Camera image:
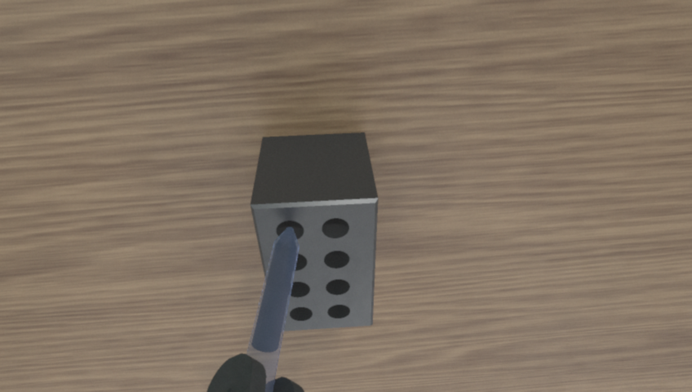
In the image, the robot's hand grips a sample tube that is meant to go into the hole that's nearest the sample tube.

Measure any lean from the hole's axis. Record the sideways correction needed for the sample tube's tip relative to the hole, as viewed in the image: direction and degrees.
Left, 6°
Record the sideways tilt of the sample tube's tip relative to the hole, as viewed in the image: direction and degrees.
Right, 6°
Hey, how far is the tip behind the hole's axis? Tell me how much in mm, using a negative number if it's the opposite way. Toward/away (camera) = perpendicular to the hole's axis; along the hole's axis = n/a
-2.4
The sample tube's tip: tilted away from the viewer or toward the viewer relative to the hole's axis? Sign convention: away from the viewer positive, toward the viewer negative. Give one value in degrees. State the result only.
-4
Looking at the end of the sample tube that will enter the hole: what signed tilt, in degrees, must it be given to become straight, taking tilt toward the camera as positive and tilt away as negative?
-4°
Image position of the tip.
(290, 228)
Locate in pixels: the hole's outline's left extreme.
(276, 230)
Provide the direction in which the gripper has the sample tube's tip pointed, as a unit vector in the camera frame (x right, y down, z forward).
[0.05, -0.66, 0.75]
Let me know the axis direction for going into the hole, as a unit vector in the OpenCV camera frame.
[-0.07, -0.62, 0.78]
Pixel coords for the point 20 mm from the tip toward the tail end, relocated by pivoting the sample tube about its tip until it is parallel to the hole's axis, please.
(287, 275)
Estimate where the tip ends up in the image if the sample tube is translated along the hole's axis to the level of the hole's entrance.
(290, 225)
